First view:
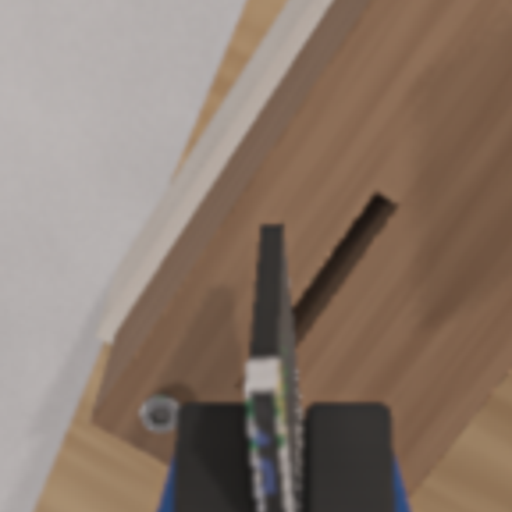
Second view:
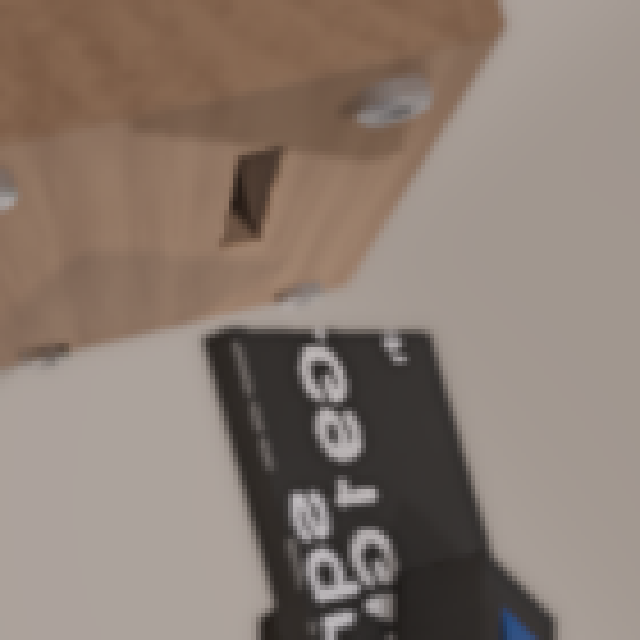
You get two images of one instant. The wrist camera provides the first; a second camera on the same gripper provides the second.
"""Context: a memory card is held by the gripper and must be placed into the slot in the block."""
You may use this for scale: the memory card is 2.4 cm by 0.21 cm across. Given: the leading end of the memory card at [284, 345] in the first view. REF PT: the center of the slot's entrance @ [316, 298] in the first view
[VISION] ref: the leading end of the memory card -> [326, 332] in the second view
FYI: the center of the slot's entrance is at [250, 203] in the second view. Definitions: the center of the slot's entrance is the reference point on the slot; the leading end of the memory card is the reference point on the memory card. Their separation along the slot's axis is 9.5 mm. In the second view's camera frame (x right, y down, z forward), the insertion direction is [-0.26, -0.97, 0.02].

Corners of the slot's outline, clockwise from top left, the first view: [375, 191], [398, 206], [260, 399], [238, 386]
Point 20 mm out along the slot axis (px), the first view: [323, 383]
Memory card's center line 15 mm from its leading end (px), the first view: [281, 422]
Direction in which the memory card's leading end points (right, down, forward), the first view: [0.01, -0.42, 0.91]
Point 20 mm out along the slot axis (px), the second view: [331, 507]
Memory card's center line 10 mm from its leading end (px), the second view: [369, 487]
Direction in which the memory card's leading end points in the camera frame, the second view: [-0.27, -0.96, 0.06]
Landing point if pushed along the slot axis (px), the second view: [287, 185]
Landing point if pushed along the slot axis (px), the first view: [283, 307]

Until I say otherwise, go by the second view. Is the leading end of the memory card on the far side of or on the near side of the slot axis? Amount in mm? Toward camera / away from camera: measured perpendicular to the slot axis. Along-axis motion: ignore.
Near side, 2.3 mm

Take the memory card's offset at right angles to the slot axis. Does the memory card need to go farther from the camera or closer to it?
Farther from the camera, by 2.3 mm.

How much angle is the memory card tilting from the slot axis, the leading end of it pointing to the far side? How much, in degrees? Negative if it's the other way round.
2

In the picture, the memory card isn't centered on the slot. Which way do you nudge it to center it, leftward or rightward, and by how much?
Leftward, 2.5 mm

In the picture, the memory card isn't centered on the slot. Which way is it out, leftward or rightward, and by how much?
Rightward, 2.5 mm

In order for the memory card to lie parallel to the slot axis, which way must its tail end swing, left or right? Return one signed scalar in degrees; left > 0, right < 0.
0

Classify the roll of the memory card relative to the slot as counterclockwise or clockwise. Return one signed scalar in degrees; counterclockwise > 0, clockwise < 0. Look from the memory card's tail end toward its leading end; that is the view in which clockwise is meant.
38

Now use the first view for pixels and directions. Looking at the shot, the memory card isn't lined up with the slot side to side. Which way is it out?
Left

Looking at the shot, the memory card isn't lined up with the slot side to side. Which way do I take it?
Right

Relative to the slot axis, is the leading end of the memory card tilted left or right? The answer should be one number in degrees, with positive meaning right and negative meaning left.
1
